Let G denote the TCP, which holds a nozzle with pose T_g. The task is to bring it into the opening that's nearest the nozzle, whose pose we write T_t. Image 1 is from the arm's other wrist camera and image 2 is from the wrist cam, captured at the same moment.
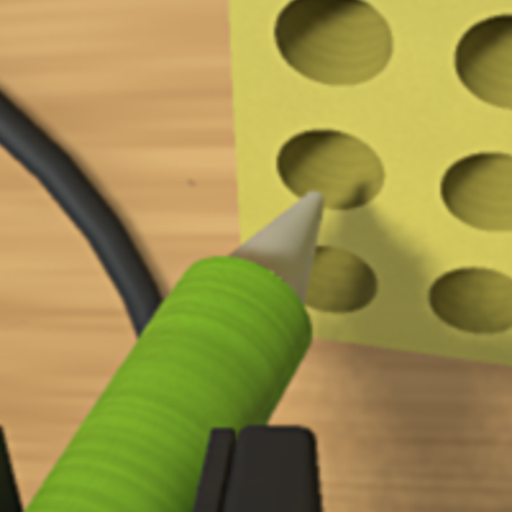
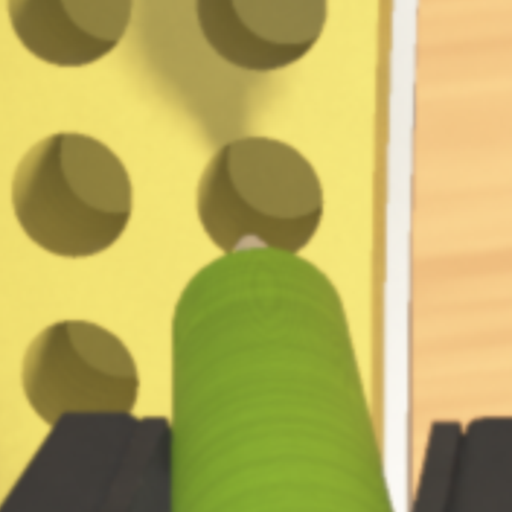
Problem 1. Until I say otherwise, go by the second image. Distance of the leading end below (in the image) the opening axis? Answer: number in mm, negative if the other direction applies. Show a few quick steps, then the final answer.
Leading end at [250, 246], opening at [259, 200]
Gap along the axis ≈ 8.0 mm
Pushed straight in, it lands at [262, 226]
Its miss has a component of 25.6 px toward the bottom of the picture
Scale that way ≈ 9.37 px/mm
Offset = 25.6 / 9.37 = 2.7 mm
=> 2.7

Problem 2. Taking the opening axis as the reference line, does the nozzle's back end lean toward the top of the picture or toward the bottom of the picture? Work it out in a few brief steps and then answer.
Leading end at [250, 246]
30 mm back along its center line: [264, 376]
If it were straight, that would be at [194, 342]
The difference has a component of 39.0 px toward the bottom of the picture
At about 11.6 px/mm, that's 39.0 / 11.6 = 3.4 mm
Its back end leans asin(3.4 / 30) = 7° that way, so its leading end points toward the top of the picture
=> Down

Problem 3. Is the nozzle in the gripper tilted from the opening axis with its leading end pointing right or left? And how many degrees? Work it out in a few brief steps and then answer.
Leading end at [250, 246]
30 mm back along its center line: [264, 376]
If it were straight, that would be at [194, 342]
The difference has a component of 65.2 px right
At about 11.81 px/mm, that's 65.2 / 11.81 = 5.5 mm
Its back end leans asin(5.5 / 30) = 11° that way, so its leading end points left
=> Left, 11 deg
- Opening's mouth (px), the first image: [330, 170]
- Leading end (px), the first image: [316, 199]
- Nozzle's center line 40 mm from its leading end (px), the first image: [165, 444]
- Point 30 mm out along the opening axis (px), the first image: [281, 360]
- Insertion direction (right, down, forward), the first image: [0.12, -0.77, 0.62]
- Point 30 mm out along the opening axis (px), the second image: [207, 282]
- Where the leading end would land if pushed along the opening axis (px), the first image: [328, 154]

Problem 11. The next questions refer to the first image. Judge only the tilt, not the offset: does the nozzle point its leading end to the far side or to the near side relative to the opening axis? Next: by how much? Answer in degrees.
Far side, 4 deg

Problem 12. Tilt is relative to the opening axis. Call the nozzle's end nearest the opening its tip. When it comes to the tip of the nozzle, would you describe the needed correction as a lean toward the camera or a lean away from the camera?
Toward

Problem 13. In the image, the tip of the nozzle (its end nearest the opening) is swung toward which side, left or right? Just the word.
right
